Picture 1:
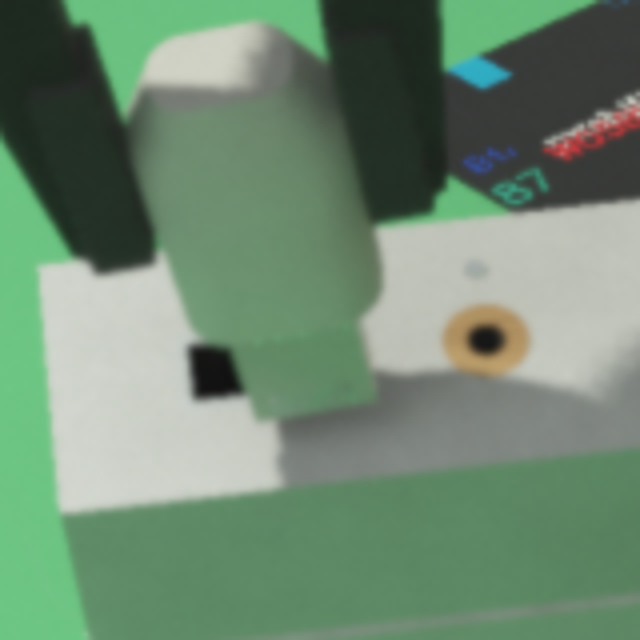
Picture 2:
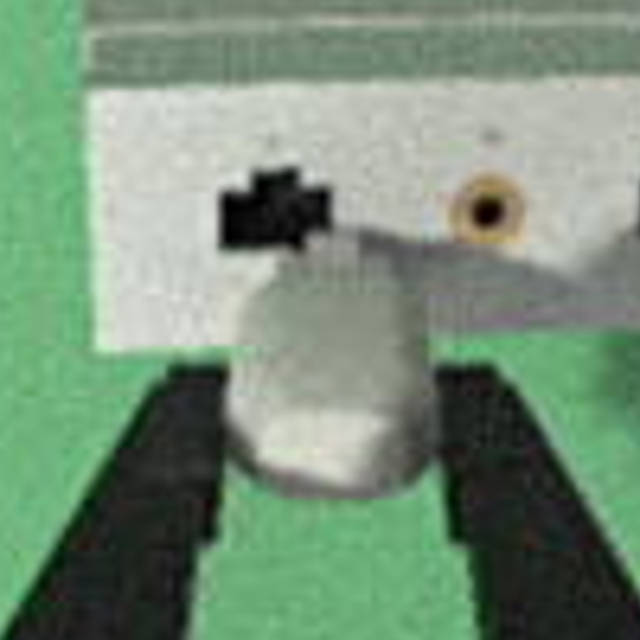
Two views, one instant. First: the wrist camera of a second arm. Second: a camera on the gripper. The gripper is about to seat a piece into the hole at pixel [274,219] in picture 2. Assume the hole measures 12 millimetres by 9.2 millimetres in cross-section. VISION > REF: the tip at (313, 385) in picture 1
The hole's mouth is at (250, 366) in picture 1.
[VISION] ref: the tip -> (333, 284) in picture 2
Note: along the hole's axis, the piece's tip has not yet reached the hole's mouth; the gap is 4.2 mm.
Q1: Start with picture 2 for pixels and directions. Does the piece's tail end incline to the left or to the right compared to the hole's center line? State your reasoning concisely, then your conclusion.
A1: Tip at (333, 284)
30 mm back along its center line: (333, 393)
If it were straight, that would be at (372, 403)
The difference has a component of 35.0 px to the left
At about 11.19 px/mm, that's 35.0 / 11.19 = 3.1 mm
Its tail end leans asin(3.1 / 30) = 6° that way, so its tip points to the right
=> left
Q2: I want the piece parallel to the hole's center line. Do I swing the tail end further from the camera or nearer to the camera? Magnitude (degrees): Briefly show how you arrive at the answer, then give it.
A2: If it were straight, the piece would be seen about 22° from end-on
It's seen about 19° from end-on
Its tail end leans 22 - 19 = 3° nearer to the camera, so its tip points further from the camera
=> 3 degrees further
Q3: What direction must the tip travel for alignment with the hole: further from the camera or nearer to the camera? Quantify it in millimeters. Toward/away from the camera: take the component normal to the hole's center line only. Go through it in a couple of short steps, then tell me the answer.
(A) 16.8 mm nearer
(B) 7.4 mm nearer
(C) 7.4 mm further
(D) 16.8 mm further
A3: Picture 2: tip at (333, 284), hole at (274, 219)
Picture 1: tip at (313, 385), hole at (250, 366)
Let g be the gap along the axis, d the offset away from picture 2's camera, and s the offset to the right in picture 2
s ≈ 3.8 mm
In picture 2 it looks 8.2 mm out along the axis: 0.33 g + 0.94 d - 0.03 s = 8.2
In picture 1 it looks -2.4 mm out along the axis: 0.59 g - 0.78 d + 0.22 s = -2.4
Solving: g = 4.2 mm, d = 7.4 mm
=> B
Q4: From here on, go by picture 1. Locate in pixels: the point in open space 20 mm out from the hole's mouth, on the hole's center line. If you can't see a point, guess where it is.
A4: (234, 235)
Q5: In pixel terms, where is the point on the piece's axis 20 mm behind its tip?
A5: (273, 250)
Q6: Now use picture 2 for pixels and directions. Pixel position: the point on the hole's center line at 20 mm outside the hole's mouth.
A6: (293, 286)
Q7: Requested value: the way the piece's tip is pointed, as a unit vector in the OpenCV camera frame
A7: [0.00, -0.40, 0.91]
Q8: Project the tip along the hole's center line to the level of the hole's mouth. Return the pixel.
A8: (328, 270)
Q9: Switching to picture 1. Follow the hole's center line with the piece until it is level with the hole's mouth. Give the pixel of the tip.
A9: (316, 411)
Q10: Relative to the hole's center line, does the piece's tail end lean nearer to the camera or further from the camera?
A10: further
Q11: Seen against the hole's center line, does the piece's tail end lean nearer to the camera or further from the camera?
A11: further
